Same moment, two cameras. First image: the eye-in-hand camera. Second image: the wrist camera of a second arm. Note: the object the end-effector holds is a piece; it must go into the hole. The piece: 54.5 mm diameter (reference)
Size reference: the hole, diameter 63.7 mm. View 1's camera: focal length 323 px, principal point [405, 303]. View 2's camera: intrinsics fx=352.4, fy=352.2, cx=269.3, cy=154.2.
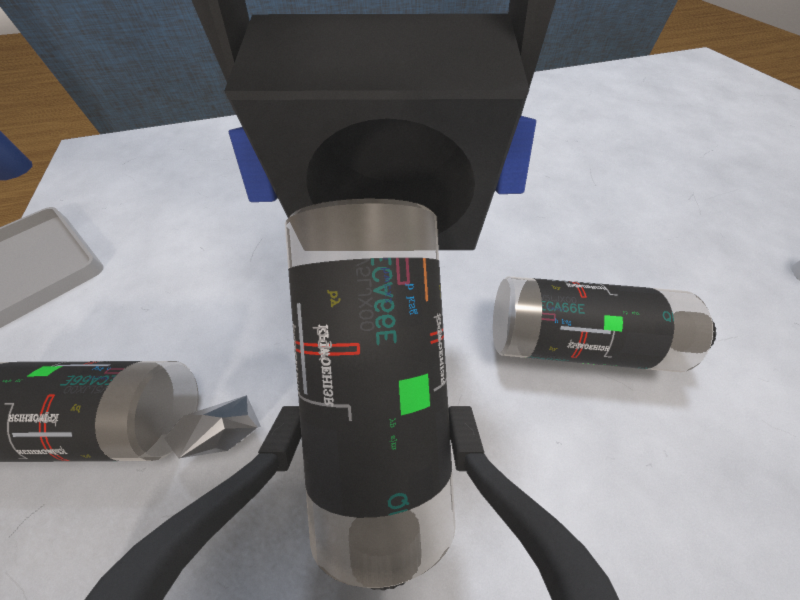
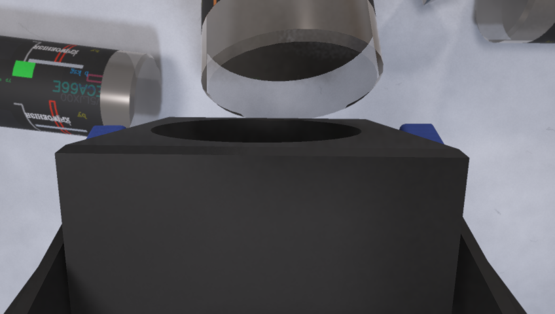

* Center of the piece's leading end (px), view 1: [362, 218]
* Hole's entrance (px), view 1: [391, 195]
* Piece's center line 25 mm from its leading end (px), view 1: [367, 286]
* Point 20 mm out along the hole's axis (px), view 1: [390, 238]
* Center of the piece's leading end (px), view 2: [291, 90]
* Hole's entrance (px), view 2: [257, 127]
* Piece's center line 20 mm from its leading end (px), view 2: [287, 33]
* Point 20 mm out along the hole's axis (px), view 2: [257, 61]
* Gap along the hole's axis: 11.6 mm
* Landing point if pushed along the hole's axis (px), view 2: [290, 128]
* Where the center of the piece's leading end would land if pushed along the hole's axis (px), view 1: [364, 194]

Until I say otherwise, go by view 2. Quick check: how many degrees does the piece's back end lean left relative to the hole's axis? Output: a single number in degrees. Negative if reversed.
3.7

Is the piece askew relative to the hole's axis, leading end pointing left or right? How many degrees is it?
3.7° right

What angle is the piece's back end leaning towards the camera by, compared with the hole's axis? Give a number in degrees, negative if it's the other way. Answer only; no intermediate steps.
-27.0

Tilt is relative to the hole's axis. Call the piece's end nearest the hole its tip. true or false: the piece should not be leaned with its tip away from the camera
false

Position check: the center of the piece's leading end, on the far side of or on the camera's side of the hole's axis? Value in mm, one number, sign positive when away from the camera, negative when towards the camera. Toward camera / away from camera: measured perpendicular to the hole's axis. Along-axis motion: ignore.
-0.6

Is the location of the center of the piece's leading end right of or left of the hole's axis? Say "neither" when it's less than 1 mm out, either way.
Right

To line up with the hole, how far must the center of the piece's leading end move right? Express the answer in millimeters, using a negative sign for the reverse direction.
-10.5
